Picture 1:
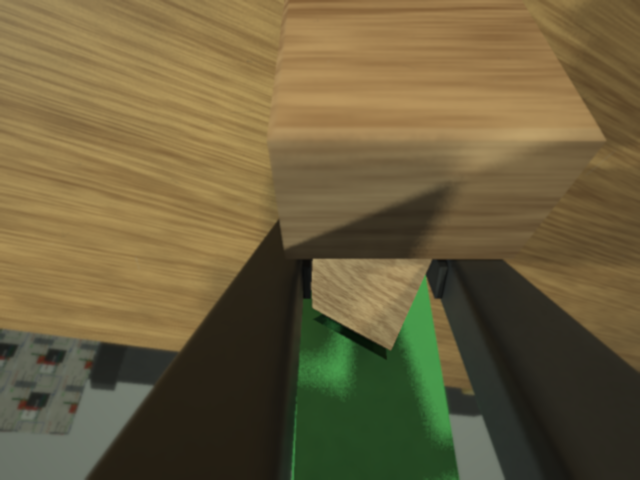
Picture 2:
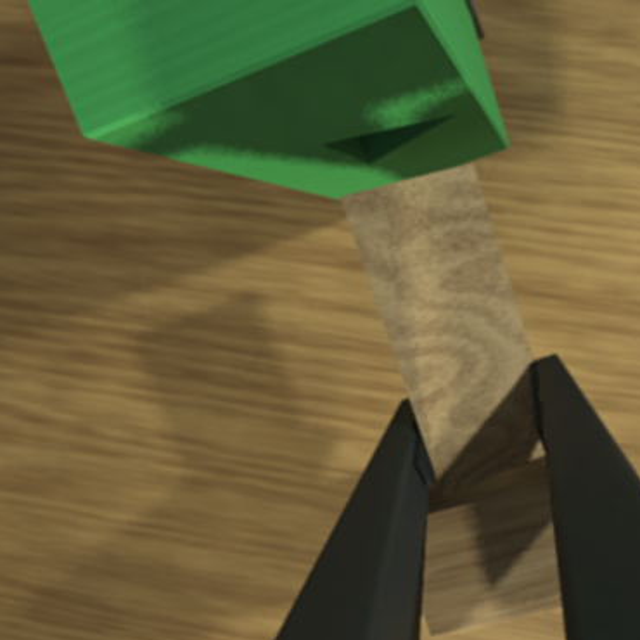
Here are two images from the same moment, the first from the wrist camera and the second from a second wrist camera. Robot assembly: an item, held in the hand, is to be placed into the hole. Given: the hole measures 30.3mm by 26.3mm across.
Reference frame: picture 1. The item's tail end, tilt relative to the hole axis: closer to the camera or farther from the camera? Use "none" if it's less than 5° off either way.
none

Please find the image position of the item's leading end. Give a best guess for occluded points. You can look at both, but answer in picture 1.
(362, 308)

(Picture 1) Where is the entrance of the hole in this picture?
(359, 319)

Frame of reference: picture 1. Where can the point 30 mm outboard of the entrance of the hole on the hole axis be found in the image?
(367, 281)

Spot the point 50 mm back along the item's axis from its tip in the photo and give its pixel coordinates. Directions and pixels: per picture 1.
(379, 222)

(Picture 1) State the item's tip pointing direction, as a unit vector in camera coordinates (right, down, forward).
[0.00, 0.56, 0.83]

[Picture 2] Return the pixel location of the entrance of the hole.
(383, 142)

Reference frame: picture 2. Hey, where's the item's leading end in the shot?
(398, 189)

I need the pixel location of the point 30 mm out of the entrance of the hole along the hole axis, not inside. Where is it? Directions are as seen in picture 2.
(428, 277)

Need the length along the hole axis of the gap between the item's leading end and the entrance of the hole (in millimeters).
10.3 mm

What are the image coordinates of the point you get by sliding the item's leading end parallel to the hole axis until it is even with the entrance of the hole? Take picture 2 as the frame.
(383, 142)

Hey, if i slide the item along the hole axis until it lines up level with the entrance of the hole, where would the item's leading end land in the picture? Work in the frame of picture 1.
(359, 319)
